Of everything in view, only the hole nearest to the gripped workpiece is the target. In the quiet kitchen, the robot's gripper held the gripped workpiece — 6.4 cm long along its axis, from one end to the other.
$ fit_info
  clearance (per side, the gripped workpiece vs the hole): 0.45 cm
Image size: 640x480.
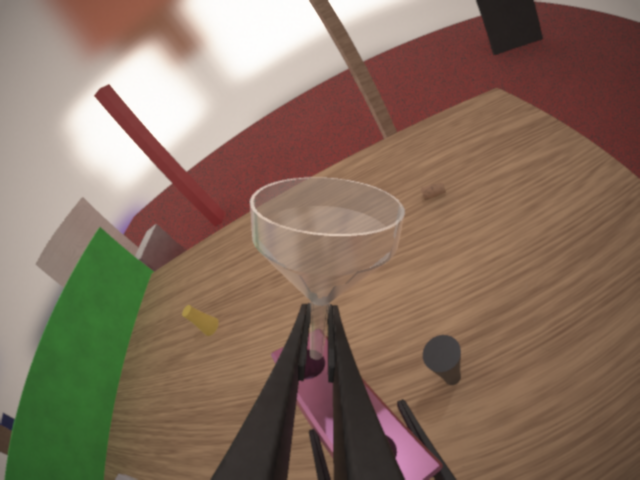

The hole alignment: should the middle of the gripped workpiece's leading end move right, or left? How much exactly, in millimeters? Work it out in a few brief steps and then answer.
Tip at (316, 354), hole at (307, 363)
Gap along the axis ≈ 9.6 mm
Pushed straight in, it lands at (319, 366)
Its miss has a component of 11.2 px right
Scale that way ≈ 2.35 px/mm
Offset = 11.2 / 2.35 = 4.8 mm
=> Left, 4.8 mm
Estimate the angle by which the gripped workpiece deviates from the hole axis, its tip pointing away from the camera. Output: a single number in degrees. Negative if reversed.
-1
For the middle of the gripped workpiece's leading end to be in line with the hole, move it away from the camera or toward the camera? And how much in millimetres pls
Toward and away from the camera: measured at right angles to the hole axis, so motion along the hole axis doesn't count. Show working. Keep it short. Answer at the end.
Tip at (316, 354), hole at (307, 363)
Gap along the axis ≈ 9.6 mm
Pushed straight in, it lands at (319, 366)
Its miss has a component of 6.1 px toward the camera
Scale that way ≈ 1.91 px/mm
Offset = 6.1 / 1.91 = 3.2 mm
=> Away, 3.2 mm
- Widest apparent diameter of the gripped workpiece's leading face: 13 px
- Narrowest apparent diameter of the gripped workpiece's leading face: 10 px
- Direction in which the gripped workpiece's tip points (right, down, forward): [-0.06, 0.87, 0.48]
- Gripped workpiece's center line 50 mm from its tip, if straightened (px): (289, 253)
